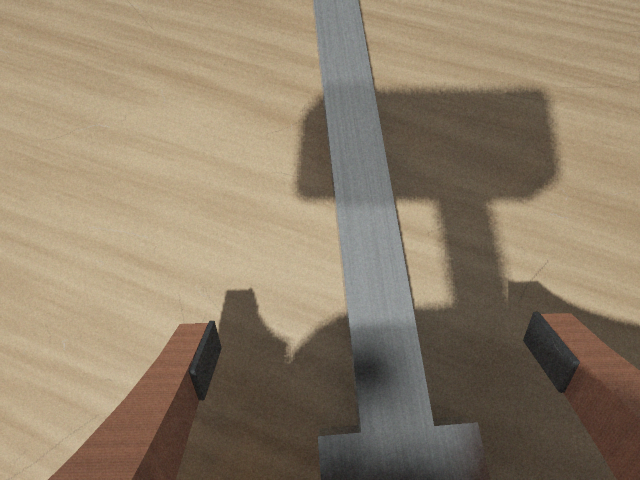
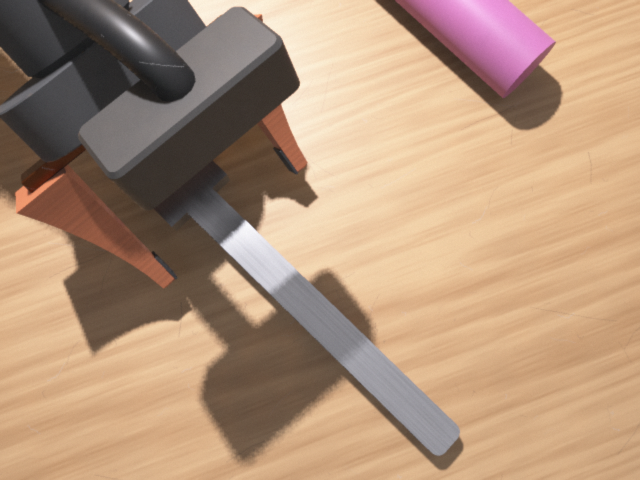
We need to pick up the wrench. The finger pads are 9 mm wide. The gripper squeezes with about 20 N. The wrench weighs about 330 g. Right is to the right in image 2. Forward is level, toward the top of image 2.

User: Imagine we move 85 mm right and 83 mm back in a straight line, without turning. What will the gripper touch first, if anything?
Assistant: Nothing
